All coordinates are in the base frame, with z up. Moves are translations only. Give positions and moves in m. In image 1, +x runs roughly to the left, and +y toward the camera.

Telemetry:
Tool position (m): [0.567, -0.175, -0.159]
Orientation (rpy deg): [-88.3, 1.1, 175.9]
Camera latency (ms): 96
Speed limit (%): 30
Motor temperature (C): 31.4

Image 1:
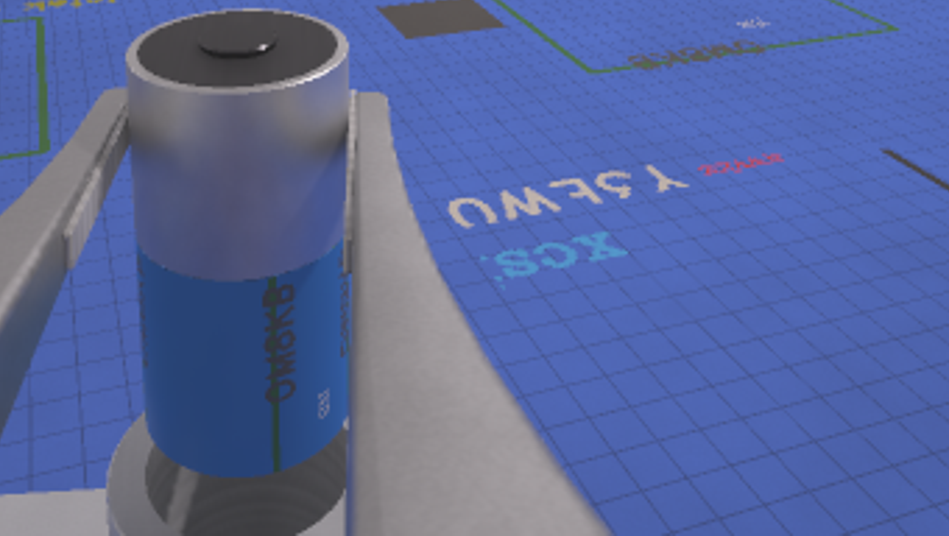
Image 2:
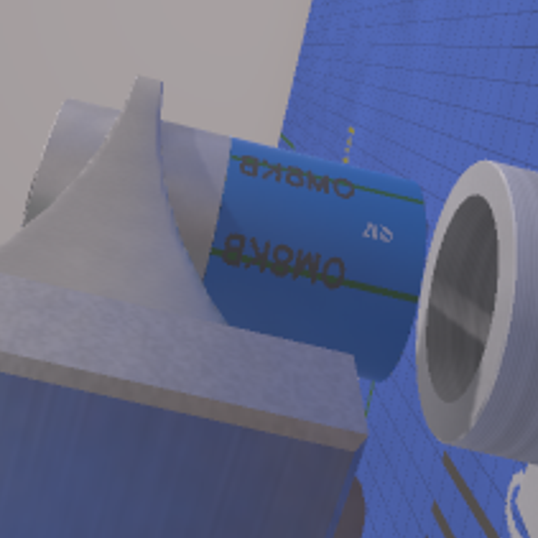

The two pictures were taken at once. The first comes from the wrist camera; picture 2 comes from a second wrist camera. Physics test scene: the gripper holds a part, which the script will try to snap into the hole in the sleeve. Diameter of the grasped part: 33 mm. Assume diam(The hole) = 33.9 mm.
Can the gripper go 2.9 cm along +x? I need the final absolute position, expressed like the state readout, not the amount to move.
[0.596, -0.175, -0.159]
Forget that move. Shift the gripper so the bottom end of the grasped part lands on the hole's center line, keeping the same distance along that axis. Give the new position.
[0.567, -0.175, -0.159]
